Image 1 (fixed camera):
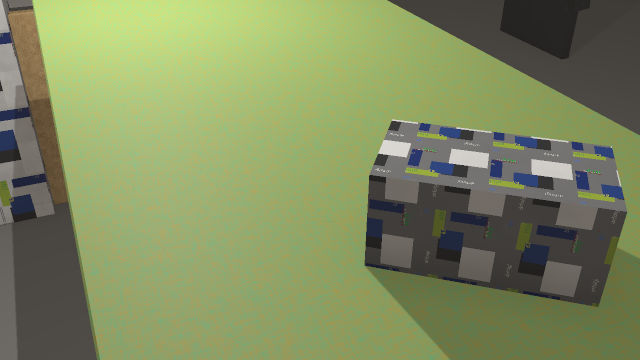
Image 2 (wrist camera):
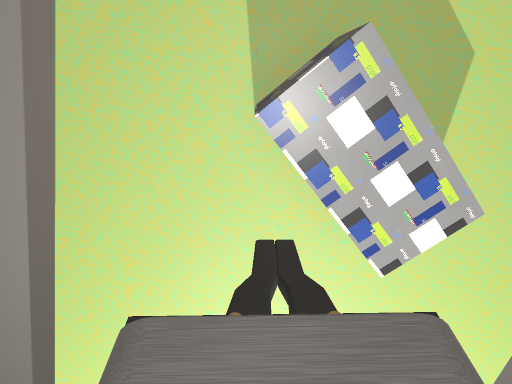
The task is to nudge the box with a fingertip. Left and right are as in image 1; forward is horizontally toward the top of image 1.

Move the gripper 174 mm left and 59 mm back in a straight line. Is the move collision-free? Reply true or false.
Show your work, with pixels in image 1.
Path of the gripper's tip: (577, 9) to (366, 31)
Height above the table: 195 mm to 195 mm
Nothing is in the way.
Answer: true
